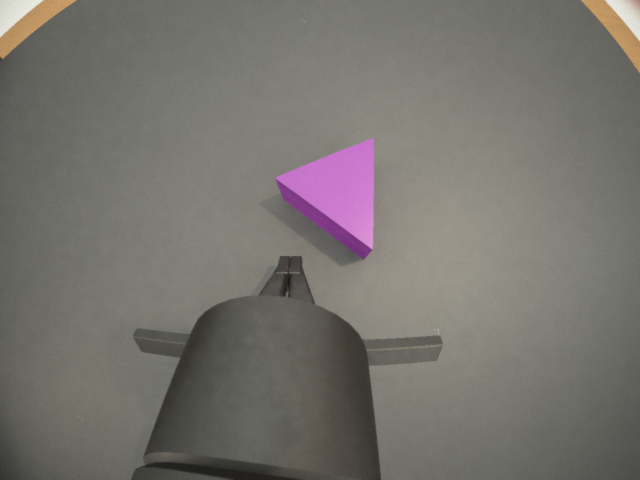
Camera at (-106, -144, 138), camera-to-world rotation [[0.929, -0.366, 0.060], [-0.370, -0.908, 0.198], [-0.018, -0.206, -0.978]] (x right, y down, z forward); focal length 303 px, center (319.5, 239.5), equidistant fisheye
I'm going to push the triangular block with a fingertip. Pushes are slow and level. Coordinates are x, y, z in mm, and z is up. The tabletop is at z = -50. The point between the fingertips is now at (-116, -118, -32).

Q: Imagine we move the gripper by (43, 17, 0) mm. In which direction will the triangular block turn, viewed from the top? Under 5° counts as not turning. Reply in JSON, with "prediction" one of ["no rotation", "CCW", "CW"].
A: {"prediction": "CCW"}

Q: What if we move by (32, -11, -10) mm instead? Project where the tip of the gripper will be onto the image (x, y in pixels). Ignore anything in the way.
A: (348, 264)

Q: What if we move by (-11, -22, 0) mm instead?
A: (287, 309)

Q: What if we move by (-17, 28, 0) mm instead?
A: (248, 231)

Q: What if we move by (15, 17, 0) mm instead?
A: (304, 229)

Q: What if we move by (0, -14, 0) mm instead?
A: (300, 288)
